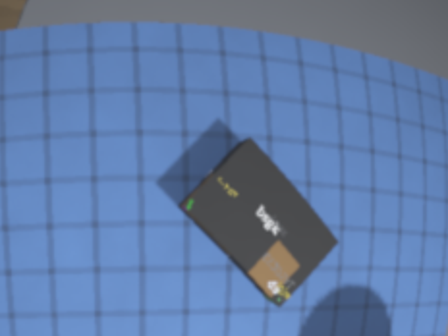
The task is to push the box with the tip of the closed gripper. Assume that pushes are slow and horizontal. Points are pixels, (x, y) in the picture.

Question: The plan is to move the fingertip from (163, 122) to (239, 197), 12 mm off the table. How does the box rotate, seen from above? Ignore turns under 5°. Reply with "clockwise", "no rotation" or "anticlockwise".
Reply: no rotation
